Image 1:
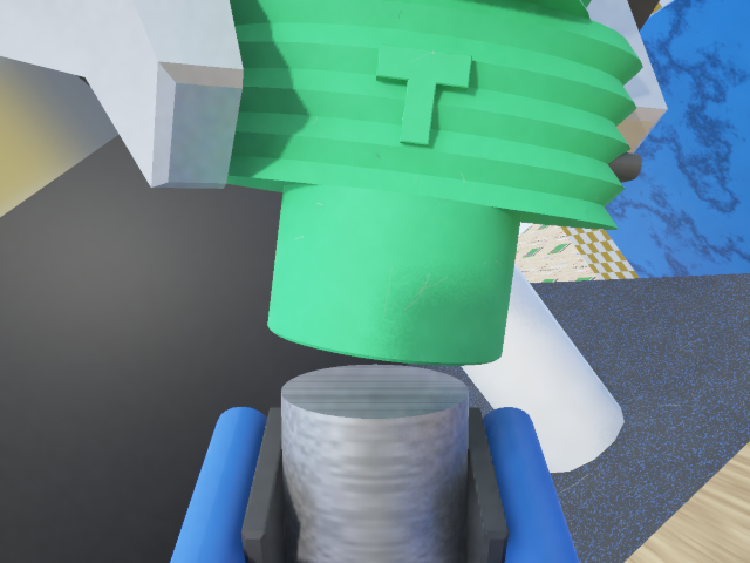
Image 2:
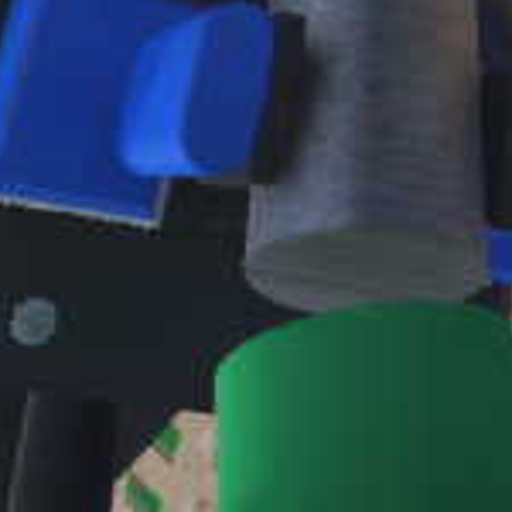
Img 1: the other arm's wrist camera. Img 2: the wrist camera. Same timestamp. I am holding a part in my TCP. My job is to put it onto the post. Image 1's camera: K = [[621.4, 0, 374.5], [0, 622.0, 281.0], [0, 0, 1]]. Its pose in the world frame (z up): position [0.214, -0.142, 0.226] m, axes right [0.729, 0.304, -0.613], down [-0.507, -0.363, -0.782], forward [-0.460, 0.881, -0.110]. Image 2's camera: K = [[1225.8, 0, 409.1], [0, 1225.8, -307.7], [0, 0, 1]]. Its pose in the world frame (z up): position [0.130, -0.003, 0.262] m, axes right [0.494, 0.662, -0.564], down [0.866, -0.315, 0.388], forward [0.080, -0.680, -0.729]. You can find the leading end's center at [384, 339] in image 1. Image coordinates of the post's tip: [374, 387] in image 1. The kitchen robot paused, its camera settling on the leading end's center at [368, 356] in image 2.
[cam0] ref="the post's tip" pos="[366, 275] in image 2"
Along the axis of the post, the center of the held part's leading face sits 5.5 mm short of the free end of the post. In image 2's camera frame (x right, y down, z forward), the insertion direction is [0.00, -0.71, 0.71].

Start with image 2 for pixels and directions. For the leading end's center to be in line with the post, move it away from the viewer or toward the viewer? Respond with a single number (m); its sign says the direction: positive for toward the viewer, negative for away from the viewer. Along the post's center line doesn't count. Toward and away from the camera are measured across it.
0.0017

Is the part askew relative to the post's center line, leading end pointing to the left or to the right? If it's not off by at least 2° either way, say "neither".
Left

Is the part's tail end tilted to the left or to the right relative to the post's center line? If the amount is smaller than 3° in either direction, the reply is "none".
Right

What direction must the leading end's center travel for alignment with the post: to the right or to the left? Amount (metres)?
0.0003 m left

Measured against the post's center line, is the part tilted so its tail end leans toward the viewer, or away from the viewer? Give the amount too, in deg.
0°
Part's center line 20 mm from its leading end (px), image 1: [409, 144]
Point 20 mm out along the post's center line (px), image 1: [374, 197]
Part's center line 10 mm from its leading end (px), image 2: [383, 503]
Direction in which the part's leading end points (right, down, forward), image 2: [-0.14, -0.70, 0.70]
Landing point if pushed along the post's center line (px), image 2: [369, 282]
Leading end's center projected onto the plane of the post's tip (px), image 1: [384, 391]
